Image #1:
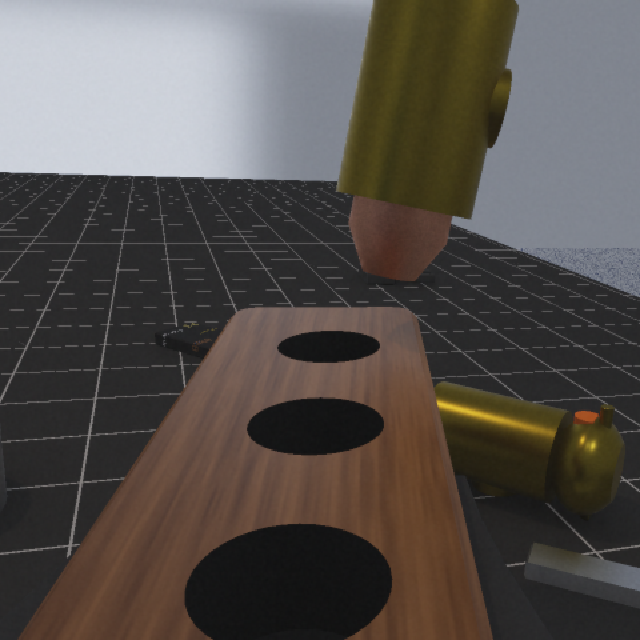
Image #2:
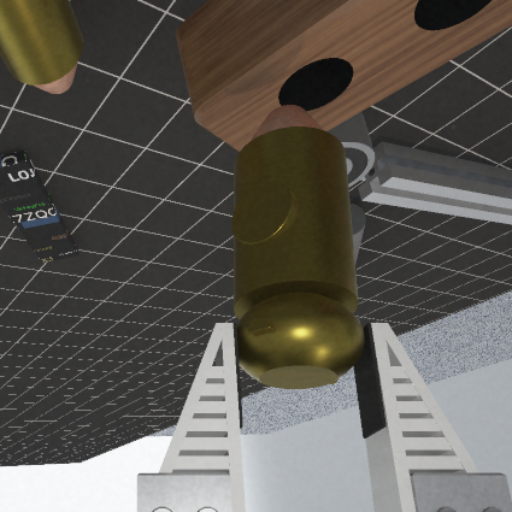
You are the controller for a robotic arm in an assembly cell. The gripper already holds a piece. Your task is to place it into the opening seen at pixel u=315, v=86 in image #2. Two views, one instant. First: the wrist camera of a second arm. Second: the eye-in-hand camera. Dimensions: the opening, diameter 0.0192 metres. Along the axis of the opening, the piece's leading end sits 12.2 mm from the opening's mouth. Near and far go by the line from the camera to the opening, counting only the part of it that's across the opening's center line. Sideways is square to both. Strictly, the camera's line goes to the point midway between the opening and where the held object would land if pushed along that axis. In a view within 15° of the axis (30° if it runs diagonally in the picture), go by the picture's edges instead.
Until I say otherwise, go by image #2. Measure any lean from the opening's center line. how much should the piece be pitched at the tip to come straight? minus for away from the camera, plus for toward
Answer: +9.7°

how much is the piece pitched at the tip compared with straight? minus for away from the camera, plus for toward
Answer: -9.7°

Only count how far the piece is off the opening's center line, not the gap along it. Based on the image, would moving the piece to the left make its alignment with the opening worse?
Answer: Yes

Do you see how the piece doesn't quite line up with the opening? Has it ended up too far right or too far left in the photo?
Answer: It's ended up too far left.

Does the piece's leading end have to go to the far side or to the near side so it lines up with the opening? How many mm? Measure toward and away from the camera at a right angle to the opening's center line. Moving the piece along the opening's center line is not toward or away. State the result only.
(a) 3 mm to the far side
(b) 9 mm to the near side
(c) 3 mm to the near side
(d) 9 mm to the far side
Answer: d

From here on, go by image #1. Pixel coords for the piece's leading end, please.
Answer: [388, 275]

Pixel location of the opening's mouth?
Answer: [329, 345]

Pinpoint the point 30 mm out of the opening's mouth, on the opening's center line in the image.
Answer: [325, 183]

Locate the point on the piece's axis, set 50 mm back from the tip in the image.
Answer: [446, 3]

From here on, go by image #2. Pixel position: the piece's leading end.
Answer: [286, 120]

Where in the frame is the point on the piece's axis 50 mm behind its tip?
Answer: [294, 304]

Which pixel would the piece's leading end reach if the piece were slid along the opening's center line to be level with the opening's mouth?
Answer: [275, 79]

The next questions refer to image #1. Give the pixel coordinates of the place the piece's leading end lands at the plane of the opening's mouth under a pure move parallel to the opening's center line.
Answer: [388, 336]

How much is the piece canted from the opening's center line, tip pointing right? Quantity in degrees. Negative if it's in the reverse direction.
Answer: -12.0

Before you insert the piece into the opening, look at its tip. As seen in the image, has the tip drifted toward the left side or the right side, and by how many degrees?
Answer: The left side, 12.0 degrees
